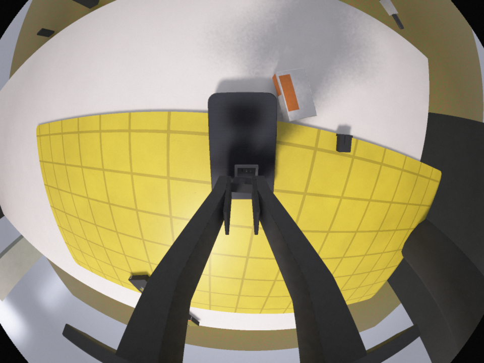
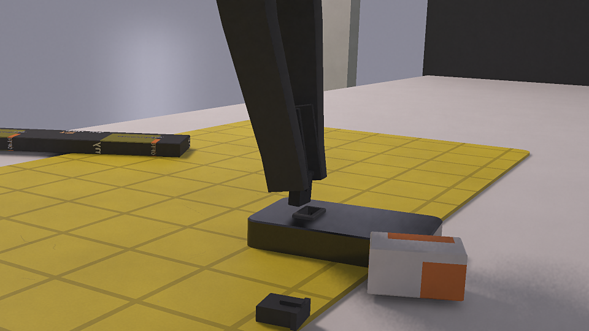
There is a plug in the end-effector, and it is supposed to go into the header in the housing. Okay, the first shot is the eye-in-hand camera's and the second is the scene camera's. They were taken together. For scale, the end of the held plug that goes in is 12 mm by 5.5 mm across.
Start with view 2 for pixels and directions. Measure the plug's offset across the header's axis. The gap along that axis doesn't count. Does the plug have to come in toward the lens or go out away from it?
in
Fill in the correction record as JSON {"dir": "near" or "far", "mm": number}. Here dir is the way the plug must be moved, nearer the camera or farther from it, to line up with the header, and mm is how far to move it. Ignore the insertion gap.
{"dir": "near", "mm": 4.8}
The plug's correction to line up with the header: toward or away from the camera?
Toward
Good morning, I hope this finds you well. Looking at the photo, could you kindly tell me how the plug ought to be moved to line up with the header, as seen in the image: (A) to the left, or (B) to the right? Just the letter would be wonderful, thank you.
B
